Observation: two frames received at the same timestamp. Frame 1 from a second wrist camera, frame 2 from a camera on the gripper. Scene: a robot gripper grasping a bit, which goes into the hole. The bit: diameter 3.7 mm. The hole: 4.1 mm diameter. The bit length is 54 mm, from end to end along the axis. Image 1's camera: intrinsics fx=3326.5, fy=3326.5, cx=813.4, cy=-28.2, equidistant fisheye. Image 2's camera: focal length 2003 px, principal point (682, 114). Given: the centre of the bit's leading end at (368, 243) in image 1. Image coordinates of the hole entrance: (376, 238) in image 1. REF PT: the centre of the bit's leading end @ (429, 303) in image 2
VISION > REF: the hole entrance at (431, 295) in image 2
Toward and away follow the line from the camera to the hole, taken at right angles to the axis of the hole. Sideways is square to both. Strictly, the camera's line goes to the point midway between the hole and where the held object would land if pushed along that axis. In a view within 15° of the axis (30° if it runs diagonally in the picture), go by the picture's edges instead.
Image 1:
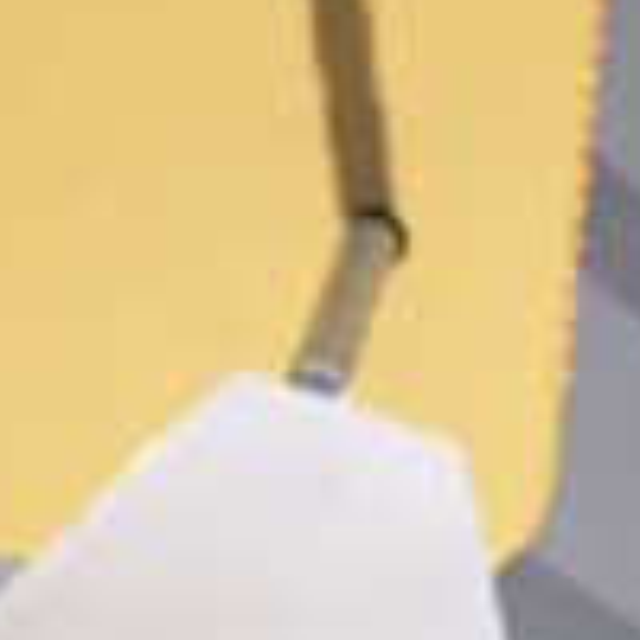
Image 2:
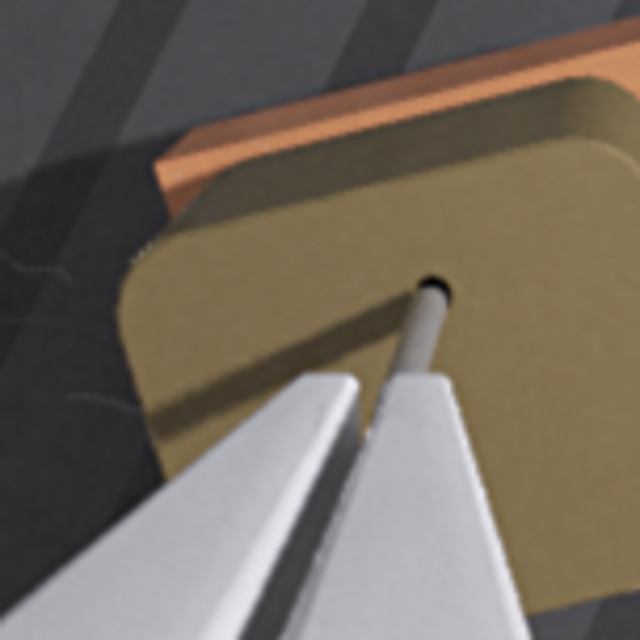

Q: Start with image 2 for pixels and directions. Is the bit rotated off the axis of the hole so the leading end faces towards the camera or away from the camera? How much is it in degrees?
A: 5.1 degrees towards

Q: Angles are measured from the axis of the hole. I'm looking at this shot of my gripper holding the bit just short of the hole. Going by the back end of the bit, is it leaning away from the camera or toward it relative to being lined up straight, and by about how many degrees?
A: Away from the camera, 5.1°

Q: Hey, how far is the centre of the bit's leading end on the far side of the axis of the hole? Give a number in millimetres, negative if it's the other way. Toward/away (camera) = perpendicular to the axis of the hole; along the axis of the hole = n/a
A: 0.5

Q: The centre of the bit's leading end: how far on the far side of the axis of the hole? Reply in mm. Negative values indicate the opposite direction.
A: 0.5
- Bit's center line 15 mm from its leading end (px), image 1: (336, 332)
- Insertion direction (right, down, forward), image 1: [-0.08, -0.32, 0.94]
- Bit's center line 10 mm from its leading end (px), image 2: (417, 340)
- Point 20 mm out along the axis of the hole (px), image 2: (409, 354)
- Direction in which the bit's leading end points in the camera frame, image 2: [0.00, -0.28, 0.96]
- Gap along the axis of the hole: 1.3 mm
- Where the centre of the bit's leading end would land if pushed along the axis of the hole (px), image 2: (430, 299)
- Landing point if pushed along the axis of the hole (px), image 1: (369, 234)

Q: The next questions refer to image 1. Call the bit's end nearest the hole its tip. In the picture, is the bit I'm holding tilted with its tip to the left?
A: No

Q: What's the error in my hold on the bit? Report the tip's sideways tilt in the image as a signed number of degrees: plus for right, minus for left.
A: 4.7°
